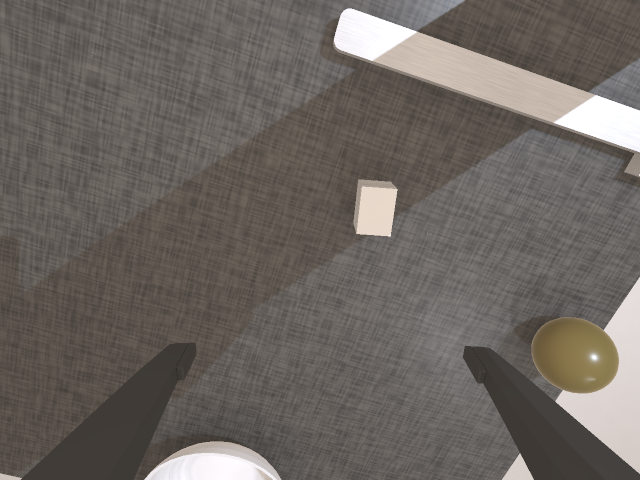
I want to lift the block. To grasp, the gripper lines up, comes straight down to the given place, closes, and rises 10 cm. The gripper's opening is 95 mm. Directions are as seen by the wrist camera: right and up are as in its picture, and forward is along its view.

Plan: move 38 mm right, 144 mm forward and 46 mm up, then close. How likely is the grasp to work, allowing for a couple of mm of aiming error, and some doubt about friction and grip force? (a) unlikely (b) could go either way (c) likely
b

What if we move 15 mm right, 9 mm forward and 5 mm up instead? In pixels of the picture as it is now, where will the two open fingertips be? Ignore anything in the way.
(243, 327) and (492, 330)

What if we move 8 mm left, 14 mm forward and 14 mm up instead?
(188, 301) and (431, 304)
